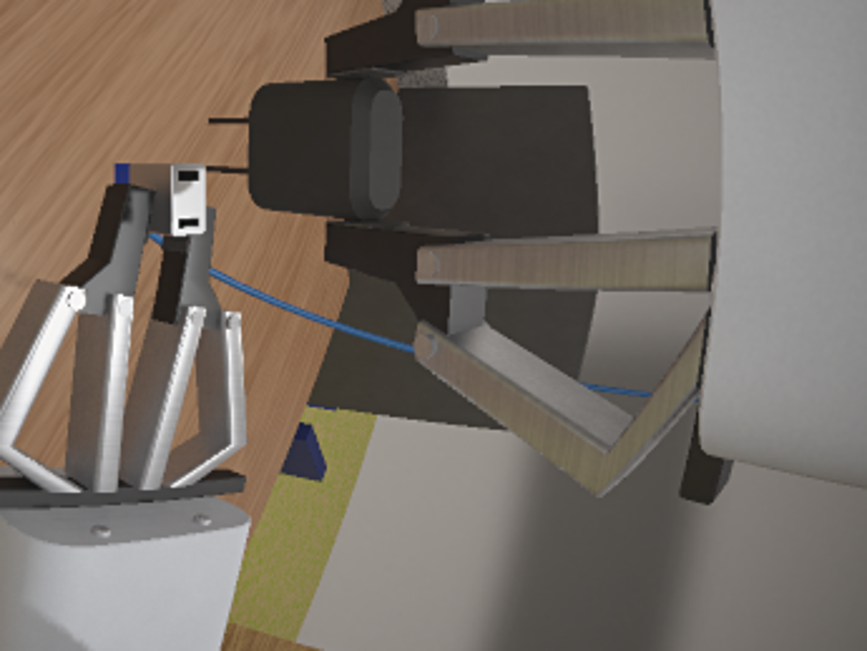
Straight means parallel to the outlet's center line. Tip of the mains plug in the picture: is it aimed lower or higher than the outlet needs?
higher
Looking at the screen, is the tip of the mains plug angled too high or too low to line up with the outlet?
Too high
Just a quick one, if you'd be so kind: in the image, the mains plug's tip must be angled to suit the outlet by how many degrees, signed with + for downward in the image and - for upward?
+2°
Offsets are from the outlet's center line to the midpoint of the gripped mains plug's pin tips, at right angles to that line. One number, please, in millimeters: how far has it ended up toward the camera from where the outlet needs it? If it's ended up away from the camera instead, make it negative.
-4.8 mm
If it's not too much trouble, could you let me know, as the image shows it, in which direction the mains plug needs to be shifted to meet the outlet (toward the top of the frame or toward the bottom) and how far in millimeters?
Toward the bottom of the frame, 14.6 mm
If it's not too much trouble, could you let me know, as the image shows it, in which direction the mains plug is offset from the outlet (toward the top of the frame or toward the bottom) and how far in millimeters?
Toward the top of the frame, 14.6 mm
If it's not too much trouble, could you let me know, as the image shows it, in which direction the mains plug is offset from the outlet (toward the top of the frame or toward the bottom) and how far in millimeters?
Toward the top of the frame, 14.6 mm
